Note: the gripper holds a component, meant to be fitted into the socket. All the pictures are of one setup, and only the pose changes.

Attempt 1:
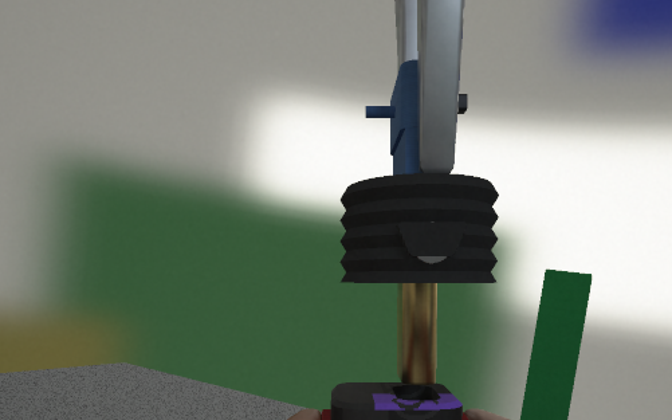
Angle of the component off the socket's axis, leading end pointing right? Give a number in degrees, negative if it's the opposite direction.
0.0

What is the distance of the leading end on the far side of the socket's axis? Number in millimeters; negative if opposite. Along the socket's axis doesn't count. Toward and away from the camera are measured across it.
0.0

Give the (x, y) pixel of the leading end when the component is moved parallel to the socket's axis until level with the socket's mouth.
(415, 392)

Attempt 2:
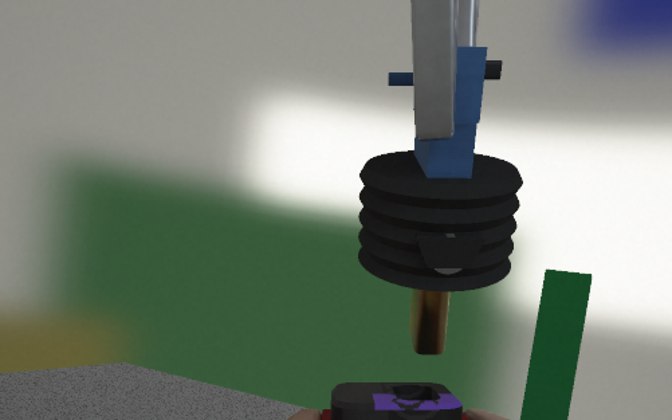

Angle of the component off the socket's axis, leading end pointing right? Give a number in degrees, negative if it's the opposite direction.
-3.1

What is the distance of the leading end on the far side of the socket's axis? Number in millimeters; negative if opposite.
13.2

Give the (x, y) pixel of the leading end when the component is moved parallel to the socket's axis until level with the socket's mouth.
(425, 383)

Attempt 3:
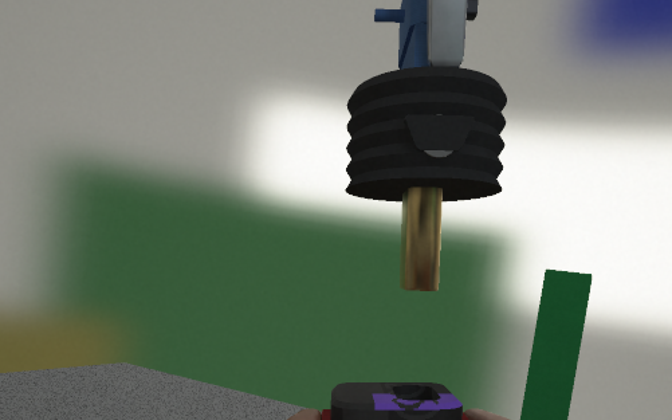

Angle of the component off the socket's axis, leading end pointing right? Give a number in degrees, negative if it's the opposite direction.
-1.4

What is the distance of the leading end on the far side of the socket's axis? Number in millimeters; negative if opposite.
2.2

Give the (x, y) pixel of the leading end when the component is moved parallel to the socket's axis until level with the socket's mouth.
(417, 390)

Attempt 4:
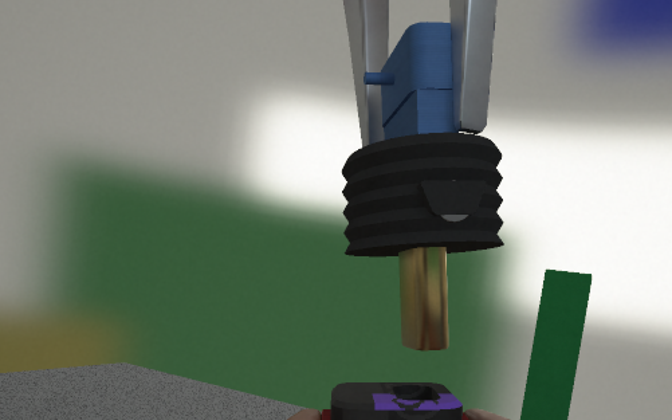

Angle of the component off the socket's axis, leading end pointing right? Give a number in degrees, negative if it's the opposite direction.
2.4

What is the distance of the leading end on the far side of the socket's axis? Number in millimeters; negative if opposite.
0.3

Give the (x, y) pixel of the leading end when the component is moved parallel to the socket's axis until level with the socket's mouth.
(423, 392)

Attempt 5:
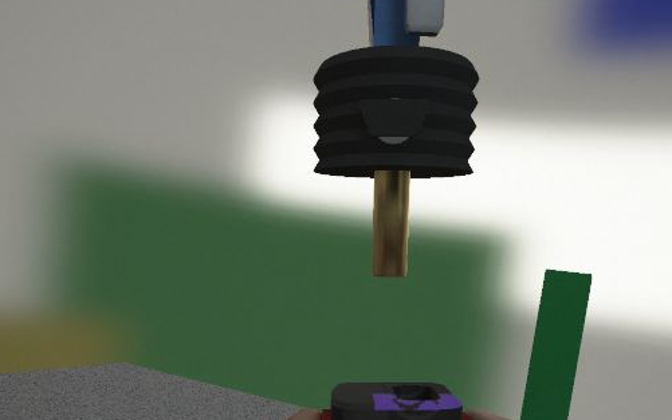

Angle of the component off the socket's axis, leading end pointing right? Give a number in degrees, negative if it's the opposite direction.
-1.6

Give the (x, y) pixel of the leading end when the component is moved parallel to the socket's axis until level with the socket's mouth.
(388, 392)

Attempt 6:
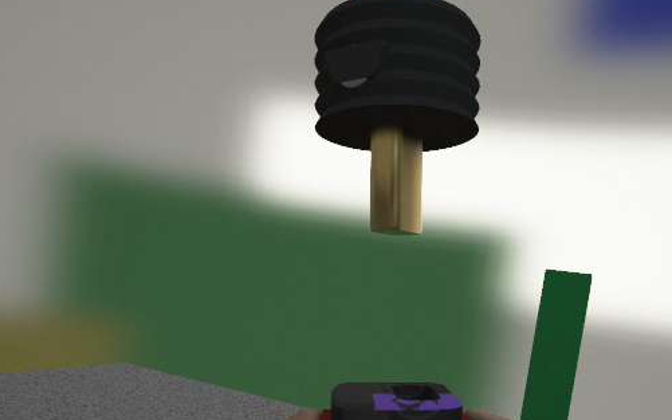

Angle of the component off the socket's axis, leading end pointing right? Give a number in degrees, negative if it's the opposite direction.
0.0

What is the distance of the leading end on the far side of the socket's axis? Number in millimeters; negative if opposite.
-0.8

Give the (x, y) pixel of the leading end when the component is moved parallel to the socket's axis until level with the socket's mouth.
(395, 392)

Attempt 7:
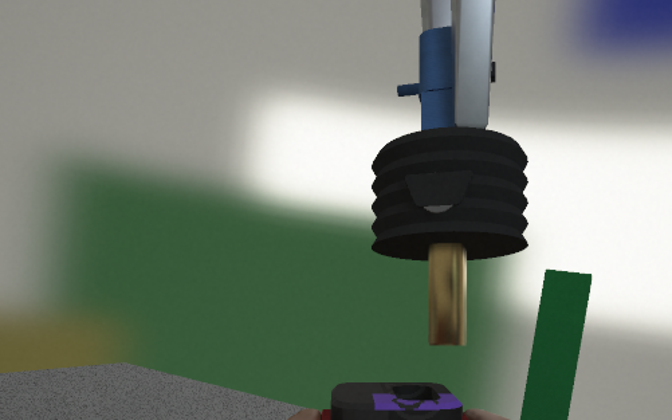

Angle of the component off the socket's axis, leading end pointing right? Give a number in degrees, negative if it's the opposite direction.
0.6

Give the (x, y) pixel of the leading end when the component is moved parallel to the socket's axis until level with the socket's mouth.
(447, 393)
